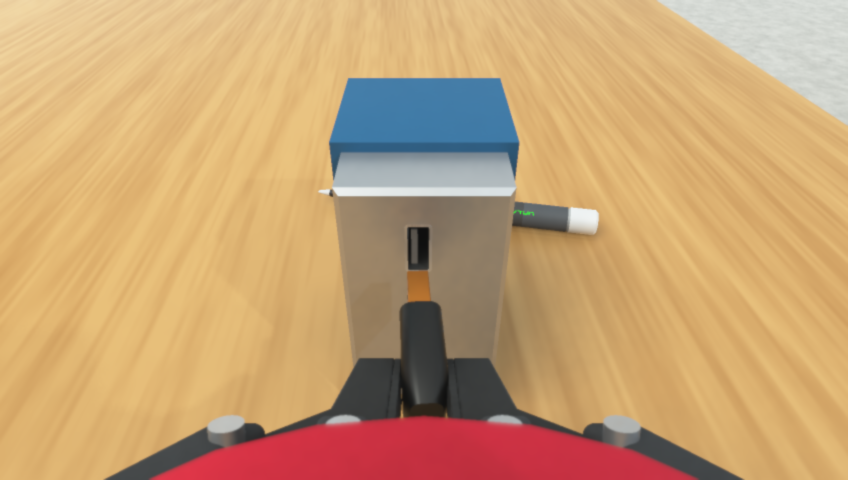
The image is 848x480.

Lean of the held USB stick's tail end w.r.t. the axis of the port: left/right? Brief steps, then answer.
Tip at (417, 291)
30 mm back along its center line: (425, 408)
If it were straight, that would be at (416, 409)
The difference has a component of 9.5 px right
At about 5.8 px/mm, that's 9.5 / 5.8 = 1.6 mm
Its tail end leans asin(1.6 / 30) = 3° that way, so its tip points left
So: Right

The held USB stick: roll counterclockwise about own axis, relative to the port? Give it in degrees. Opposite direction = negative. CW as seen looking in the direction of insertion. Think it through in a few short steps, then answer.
Across its tip, its midline runs from (407, 291) to (428, 290)
Matched to the port, that would run from (407, 291) to (428, 290)
So it's rolled about 0°
So: 0

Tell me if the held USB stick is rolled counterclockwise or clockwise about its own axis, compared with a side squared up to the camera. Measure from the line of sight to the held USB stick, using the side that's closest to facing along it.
Clockwise

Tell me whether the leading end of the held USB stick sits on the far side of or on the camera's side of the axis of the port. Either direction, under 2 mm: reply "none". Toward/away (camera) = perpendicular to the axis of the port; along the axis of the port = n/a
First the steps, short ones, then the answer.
Tip at (417, 291), port at (418, 249)
Gap along the axis ≈ 9.1 mm
Pushed straight in, it lands at (418, 264)
Its miss has a component of 15.2 px away from the camera
Scale that way ≈ 3.43 px/mm
Offset = 15.2 / 3.43 = 4.4 mm
So: Far side
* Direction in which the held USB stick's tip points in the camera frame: [-0.05, -0.60, 0.80]
